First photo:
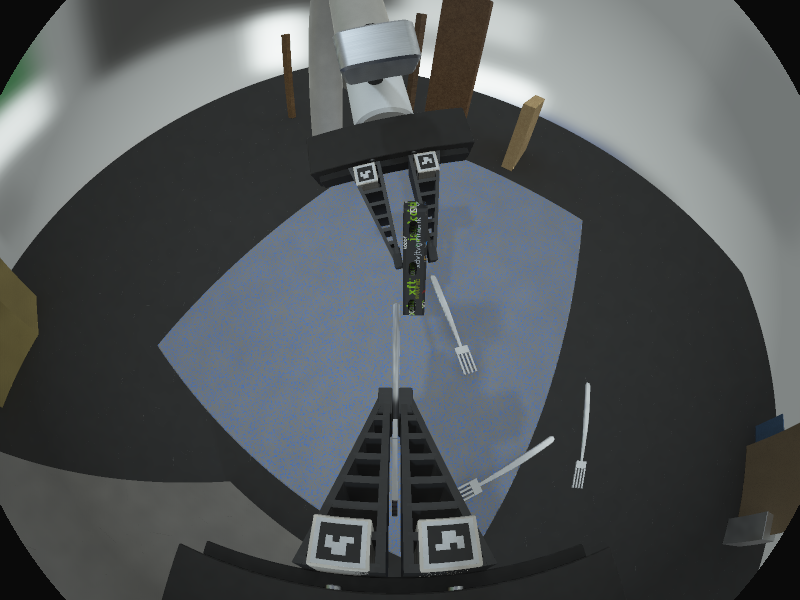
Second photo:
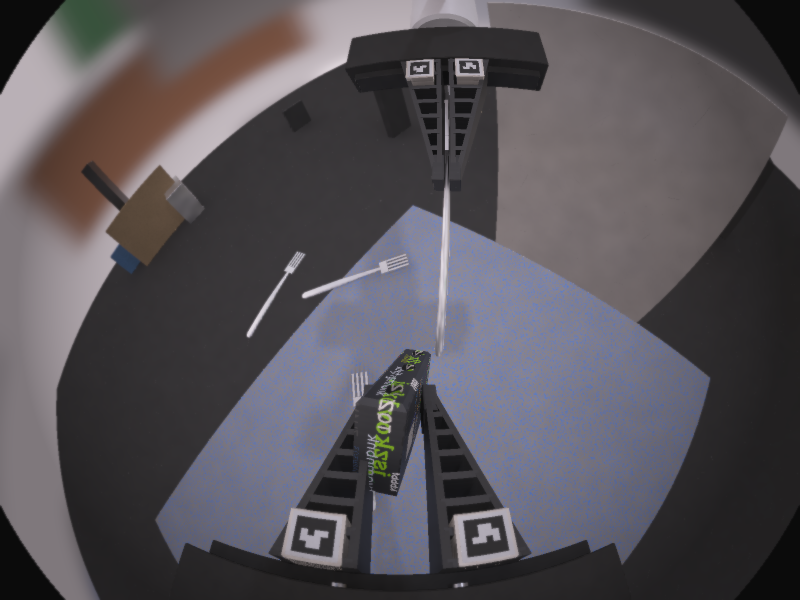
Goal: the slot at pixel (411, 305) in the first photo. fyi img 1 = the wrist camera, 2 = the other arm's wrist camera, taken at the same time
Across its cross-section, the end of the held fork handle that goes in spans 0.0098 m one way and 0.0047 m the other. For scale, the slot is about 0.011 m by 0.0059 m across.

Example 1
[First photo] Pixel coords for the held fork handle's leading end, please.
(396, 306)
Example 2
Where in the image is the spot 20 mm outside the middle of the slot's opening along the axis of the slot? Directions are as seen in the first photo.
(412, 319)
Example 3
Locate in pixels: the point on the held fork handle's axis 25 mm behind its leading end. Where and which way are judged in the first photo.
(396, 323)
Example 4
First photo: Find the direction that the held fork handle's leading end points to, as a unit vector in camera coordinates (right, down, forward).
[-0.01, -0.46, 0.89]
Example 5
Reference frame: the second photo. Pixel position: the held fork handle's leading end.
(438, 355)
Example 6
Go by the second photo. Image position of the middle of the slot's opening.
(417, 353)
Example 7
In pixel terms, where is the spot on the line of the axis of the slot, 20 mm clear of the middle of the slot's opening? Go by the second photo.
(421, 319)
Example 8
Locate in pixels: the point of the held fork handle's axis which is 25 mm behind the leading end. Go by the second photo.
(441, 311)
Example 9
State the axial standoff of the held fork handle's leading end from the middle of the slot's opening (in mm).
0.2
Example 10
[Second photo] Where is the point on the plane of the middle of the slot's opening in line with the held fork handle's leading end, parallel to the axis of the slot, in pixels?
(438, 355)
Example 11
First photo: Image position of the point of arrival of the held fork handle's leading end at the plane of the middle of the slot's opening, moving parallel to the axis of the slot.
(396, 306)
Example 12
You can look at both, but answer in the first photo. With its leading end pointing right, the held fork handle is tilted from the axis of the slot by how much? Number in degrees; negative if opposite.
-2
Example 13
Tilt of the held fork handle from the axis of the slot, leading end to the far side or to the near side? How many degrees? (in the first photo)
1 deg to the far side
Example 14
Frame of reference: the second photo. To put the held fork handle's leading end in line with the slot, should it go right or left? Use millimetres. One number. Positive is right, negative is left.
-12.2
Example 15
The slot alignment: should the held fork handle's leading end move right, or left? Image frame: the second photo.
Left
